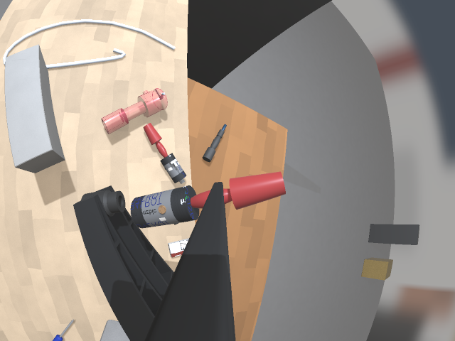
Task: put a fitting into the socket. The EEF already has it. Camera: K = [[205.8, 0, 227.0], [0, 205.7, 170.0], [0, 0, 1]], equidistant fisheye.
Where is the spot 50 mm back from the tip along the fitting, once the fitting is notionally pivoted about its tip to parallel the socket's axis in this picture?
(225, 199)
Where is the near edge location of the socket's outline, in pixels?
(118, 201)
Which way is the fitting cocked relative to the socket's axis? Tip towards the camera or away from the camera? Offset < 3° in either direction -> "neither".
away
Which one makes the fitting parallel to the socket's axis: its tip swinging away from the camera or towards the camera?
towards
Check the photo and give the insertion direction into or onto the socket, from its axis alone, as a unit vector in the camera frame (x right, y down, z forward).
[-0.98, 0.17, -0.09]
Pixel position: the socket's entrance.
(120, 201)
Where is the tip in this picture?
(133, 213)
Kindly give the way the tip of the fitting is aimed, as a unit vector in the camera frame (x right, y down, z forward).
[-0.96, 0.23, 0.18]
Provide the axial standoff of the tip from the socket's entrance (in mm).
5.7 mm
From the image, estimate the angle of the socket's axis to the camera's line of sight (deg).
64°
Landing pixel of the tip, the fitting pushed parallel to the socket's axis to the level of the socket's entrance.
(124, 215)
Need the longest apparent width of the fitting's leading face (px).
11 px
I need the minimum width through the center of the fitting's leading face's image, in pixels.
6 px
